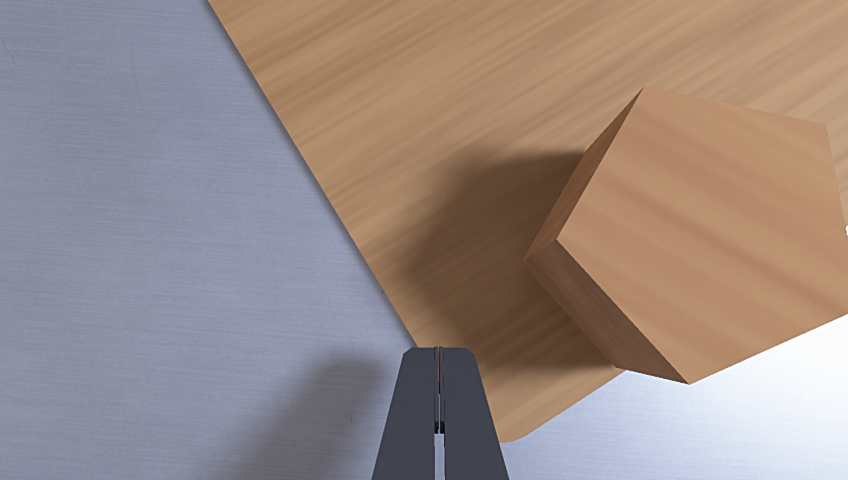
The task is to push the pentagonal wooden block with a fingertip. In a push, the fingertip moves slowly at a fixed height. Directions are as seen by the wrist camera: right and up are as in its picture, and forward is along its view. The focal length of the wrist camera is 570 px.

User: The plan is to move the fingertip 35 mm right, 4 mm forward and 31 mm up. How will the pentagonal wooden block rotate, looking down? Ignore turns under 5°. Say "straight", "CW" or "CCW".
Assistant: CW

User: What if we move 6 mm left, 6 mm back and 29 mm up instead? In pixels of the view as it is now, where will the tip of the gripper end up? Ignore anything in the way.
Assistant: [406, 204]

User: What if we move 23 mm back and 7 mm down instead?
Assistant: [442, 424]
